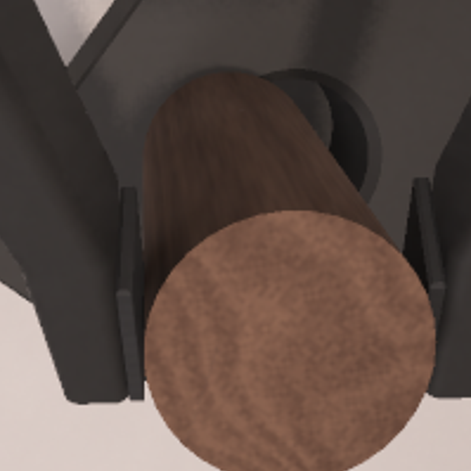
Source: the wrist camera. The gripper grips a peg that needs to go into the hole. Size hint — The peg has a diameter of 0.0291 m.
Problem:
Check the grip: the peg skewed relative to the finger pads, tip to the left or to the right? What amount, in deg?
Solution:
Left, 3°
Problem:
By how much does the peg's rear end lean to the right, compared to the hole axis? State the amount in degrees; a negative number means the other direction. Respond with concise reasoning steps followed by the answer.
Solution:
Tip at x=227, y=157
50 mm back along its center line: x=251, y=232
If it were straight, that would be at x=280, y=232
The difference has a component of 29.0 px to the left
At about 7.36 px/mm, that's 29.0 / 7.36 = 3.9 mm
Its rear end leans asin(3.9 / 50) = 4° that way, so its tip points to the right
Final answer: -4
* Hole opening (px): x=290, y=162
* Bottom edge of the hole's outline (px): x=287, y=241
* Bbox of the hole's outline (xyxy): [210, 80, 371, 241]
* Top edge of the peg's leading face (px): x=230, y=71
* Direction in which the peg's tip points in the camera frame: [0.02, -0.35, 0.94]
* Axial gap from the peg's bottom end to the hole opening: 8.3 mm
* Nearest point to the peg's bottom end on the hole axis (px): x=299, y=172
